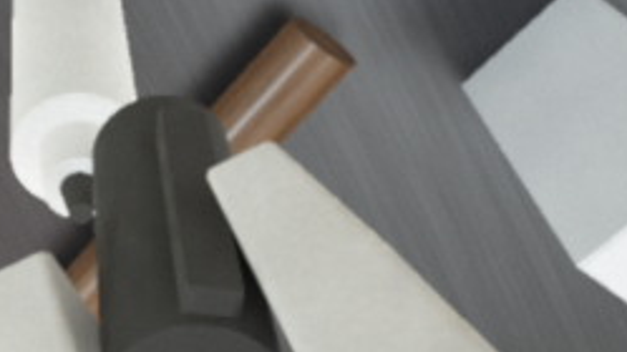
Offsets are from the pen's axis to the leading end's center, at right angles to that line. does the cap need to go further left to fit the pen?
yes
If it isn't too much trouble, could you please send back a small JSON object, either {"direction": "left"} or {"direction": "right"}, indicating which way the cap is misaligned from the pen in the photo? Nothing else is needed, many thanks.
{"direction": "right"}
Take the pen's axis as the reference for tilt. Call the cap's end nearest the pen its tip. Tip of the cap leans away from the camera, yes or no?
Yes
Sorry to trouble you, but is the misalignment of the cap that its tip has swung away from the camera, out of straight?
Yes
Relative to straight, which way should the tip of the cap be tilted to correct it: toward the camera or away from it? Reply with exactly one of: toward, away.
toward
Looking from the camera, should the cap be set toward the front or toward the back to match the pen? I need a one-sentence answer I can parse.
It should be set toward the back.
